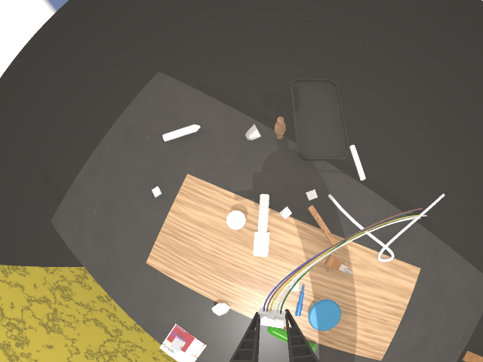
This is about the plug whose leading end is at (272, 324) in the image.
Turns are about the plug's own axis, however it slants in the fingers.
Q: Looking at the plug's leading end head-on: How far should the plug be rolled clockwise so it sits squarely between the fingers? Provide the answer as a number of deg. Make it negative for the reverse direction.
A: 16
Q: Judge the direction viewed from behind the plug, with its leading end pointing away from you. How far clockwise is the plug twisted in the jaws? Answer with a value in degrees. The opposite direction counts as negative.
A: 16
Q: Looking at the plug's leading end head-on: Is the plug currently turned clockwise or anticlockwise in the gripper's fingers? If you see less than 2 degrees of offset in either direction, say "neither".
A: Anticlockwise
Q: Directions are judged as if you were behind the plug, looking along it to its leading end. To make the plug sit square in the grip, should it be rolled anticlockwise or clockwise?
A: Anticlockwise
